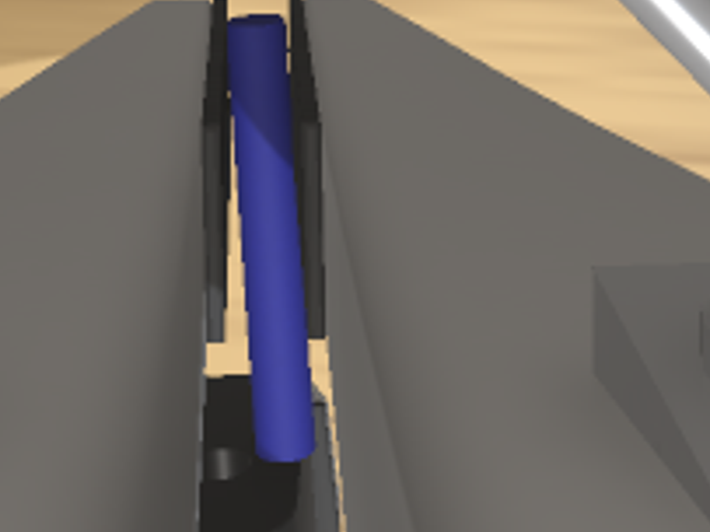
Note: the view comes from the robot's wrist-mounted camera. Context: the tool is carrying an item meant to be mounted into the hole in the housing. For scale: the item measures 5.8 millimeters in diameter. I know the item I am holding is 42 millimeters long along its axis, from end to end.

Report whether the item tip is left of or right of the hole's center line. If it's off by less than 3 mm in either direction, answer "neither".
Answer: Right
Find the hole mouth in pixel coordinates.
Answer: [220, 464]
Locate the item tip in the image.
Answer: [285, 447]
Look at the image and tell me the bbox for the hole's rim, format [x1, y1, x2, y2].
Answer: [188, 449, 251, 479]
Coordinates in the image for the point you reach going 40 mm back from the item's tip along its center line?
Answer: [256, 36]
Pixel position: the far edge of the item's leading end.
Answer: [284, 434]
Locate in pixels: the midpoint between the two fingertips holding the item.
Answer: [259, 73]
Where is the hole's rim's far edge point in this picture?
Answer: [219, 449]
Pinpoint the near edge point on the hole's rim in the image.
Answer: [220, 479]
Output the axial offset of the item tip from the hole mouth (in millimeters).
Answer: 1.1 mm
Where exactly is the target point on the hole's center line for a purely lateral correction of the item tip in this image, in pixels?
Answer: [219, 452]
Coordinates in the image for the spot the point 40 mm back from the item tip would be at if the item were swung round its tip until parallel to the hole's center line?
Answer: [256, 36]
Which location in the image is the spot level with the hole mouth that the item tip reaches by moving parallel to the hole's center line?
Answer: [286, 459]
